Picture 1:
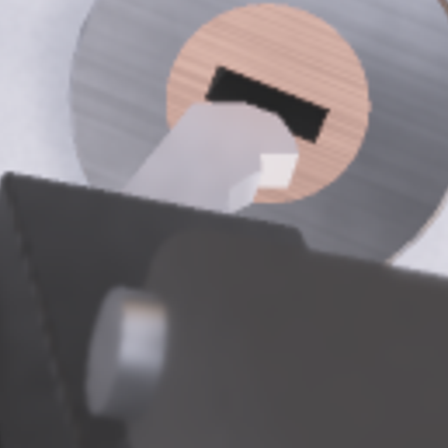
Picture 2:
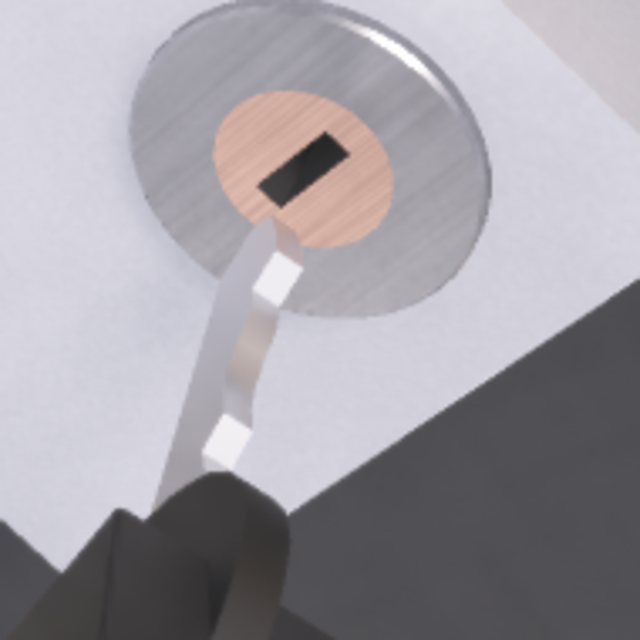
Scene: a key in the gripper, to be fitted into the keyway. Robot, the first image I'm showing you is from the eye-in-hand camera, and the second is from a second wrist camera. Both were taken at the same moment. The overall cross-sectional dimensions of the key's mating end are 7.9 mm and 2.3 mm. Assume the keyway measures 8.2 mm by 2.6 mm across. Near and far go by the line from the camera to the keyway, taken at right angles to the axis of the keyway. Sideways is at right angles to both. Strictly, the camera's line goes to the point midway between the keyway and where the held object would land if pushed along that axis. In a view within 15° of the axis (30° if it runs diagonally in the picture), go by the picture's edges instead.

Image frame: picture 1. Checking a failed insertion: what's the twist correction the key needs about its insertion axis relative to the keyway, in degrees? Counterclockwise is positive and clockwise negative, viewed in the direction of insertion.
-3.6°
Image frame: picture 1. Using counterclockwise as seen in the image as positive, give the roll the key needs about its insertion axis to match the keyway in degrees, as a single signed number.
-3.6
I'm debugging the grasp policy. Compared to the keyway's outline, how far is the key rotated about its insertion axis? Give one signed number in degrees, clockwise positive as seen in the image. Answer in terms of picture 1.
-3.6°
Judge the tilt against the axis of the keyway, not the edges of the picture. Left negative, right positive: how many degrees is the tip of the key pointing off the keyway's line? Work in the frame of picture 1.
6.4°
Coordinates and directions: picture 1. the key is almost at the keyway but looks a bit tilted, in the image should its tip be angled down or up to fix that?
its tip should be angled down.
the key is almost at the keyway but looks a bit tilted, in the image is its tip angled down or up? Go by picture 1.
its tip is angled up.
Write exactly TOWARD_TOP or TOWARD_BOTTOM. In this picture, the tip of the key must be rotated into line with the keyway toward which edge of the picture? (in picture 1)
TOWARD_BOTTOM
